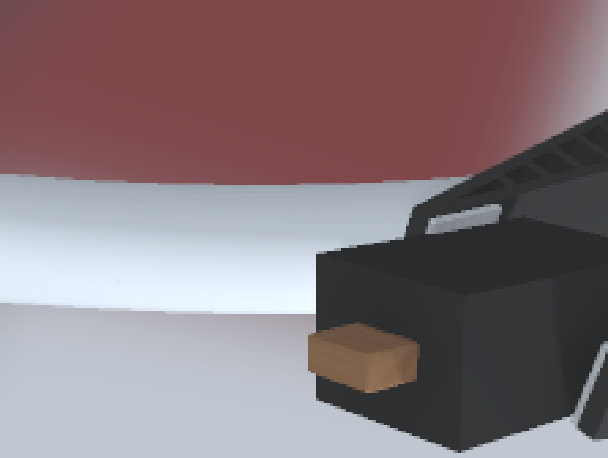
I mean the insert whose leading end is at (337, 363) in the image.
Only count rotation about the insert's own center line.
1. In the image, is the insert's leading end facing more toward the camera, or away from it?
Toward
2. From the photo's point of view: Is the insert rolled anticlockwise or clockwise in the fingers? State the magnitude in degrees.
Anticlockwise, 20°
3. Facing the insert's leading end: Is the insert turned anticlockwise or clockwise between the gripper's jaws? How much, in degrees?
Anticlockwise, 20°
